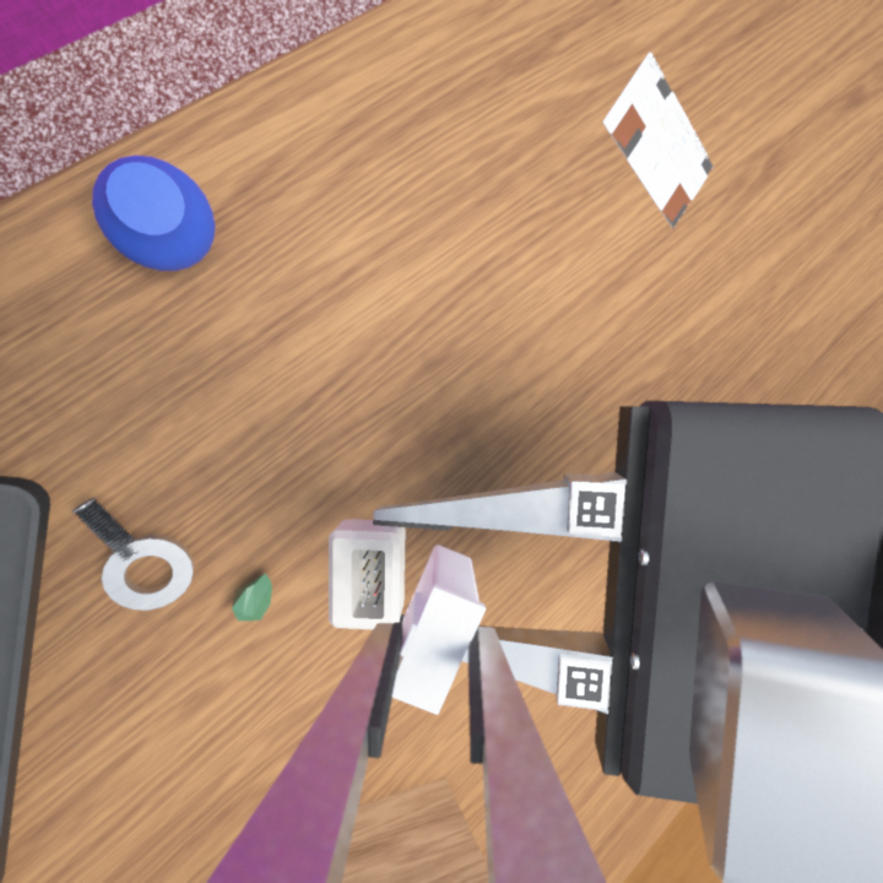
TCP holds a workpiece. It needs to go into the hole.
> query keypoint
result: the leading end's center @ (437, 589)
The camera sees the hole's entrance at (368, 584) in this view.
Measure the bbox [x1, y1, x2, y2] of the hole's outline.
[351, 549, 385, 619]
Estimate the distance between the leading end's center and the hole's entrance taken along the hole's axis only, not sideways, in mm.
27.1 mm
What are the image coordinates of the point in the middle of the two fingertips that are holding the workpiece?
(435, 634)
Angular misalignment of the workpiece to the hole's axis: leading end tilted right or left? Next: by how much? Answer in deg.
left, 2°
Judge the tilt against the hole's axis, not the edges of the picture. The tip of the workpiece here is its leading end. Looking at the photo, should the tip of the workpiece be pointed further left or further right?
It should be pointed further right.
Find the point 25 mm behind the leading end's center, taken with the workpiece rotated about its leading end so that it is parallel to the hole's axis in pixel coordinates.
(431, 639)
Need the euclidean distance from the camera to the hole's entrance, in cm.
15.9 cm
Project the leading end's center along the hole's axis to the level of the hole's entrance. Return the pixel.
(441, 554)
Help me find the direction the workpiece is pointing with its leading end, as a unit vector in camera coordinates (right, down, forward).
[-0.01, -0.11, 0.99]
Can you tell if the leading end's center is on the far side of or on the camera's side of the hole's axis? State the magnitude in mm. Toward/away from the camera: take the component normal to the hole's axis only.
camera's side, 18.1 mm
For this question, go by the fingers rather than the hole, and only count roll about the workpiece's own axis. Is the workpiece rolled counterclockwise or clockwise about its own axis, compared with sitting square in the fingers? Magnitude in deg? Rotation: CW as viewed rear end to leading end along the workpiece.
clockwise, 21°
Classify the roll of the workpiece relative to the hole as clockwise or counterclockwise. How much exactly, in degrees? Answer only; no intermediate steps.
clockwise, 21°
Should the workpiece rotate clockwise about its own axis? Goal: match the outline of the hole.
no
